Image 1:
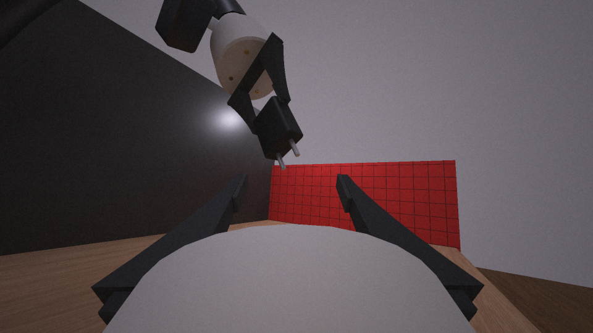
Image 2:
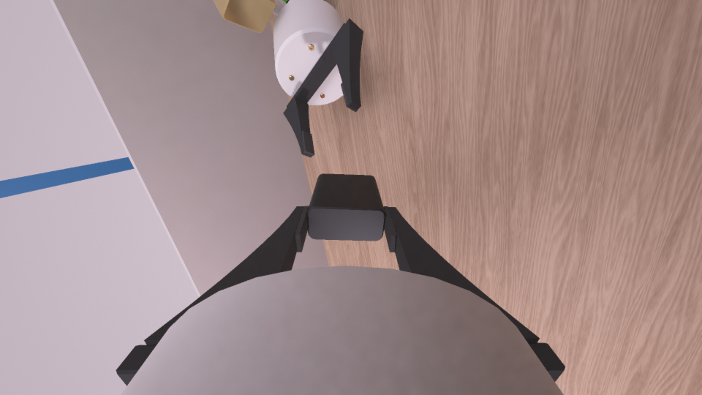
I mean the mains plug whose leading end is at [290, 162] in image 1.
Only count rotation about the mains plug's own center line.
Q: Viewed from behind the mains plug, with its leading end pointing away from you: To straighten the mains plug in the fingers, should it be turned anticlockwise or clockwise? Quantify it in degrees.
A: 1.7° anticlockwise
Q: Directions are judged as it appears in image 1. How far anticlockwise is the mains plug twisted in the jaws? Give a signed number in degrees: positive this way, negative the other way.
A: +1.7
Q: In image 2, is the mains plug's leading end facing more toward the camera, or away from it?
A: Away
